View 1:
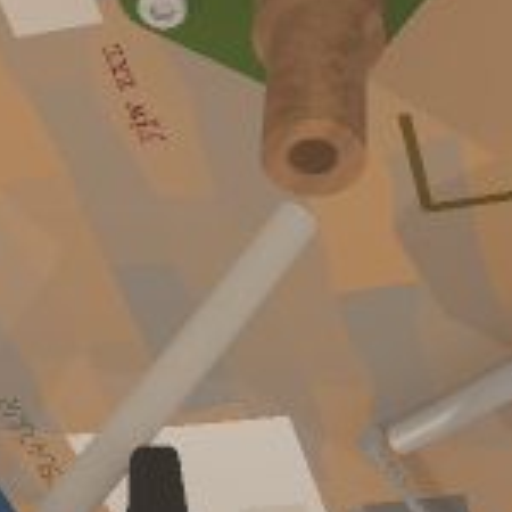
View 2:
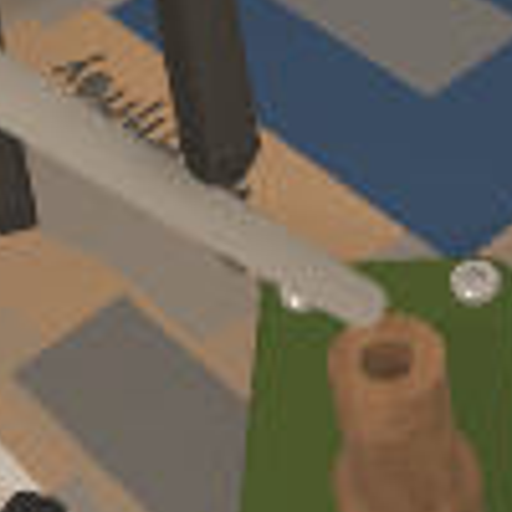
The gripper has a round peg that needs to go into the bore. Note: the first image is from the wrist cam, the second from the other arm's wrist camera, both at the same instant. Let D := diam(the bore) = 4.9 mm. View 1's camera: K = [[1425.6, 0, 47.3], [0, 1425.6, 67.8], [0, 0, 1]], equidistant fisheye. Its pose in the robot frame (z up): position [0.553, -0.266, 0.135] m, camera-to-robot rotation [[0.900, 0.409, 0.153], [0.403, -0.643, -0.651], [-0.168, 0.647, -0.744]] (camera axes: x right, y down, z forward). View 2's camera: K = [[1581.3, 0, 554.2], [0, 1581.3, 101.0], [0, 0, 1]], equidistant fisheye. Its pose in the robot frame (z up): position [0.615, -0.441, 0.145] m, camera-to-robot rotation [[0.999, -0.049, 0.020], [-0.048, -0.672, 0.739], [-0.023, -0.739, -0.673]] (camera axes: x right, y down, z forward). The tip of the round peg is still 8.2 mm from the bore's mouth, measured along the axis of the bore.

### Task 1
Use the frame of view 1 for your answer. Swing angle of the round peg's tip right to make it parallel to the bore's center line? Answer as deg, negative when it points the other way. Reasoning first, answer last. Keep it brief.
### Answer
Tip at (298, 218)
30 mm back along its center line: (108, 456)
If it were straight, that would be at (279, 484)
The difference has a component of 176.9 px left
At about 11.98 px/mm, that's 176.9 / 11.98 = 14.8 mm
Its back end leans asin(14.8 / 30) = 30° that way, so its tip points right
=> -30
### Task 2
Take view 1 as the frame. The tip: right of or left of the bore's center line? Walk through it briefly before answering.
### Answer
Tip at (298, 218), bore at (313, 158)
Gap along the axis ≈ 8.2 mm
Pushed straight in, it lands at (301, 158)
Its miss has a component of 11.7 px left
Scale that way ≈ 10.07 px/mm
Offset = 11.7 / 10.07 = 1.2 mm
=> Left
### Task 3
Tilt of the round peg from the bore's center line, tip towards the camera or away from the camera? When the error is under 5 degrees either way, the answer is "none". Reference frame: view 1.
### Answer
Towards
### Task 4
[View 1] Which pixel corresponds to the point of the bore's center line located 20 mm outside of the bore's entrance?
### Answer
(305, 314)
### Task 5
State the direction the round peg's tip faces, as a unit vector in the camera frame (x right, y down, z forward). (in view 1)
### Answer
[0.62, -0.64, 0.46]
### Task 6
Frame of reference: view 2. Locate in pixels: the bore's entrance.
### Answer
(386, 358)
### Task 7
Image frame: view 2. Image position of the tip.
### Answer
(364, 304)
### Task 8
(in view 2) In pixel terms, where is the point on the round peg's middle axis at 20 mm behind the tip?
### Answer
(242, 233)
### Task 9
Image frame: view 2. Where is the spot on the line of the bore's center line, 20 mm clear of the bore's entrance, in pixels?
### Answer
(361, 205)
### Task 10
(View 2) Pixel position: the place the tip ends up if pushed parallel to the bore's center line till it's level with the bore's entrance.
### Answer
(374, 363)
